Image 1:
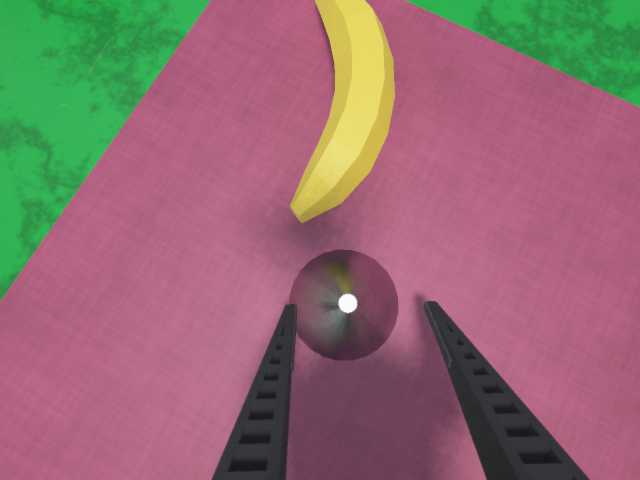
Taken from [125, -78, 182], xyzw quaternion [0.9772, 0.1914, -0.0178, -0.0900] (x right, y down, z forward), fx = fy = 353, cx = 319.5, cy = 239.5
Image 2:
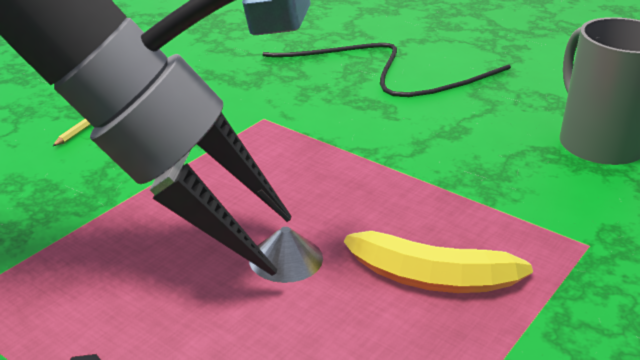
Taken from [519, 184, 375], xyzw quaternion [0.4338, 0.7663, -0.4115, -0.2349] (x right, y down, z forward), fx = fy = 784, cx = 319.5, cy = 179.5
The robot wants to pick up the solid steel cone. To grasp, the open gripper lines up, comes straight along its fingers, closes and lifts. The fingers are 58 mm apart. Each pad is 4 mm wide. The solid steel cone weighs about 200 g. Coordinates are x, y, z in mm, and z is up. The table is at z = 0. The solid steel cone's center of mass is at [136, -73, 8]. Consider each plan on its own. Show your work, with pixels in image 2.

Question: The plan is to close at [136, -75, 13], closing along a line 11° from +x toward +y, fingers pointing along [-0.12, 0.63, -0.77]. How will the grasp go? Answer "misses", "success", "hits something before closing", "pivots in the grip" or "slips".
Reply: Open fingertips: [267, 268] and [297, 222]
Their height above the table: 13 mm
Way in: clear.
The fingers overlap it by 11 mm from their tips.
They meet a corner or a slope.
That's too steep for friction to hold.
Answer: slips

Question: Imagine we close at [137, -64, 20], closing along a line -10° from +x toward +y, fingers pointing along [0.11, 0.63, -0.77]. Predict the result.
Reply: Open fingertips: [267, 261] and [320, 224]
Their height above the table: 20 mm
Way in: clear.
The fingers overlap it by 12 mm from their tips.
They meet a corner or a slope.
That's too steep for friction to hold.
Answer: It slips out as the fingers close.
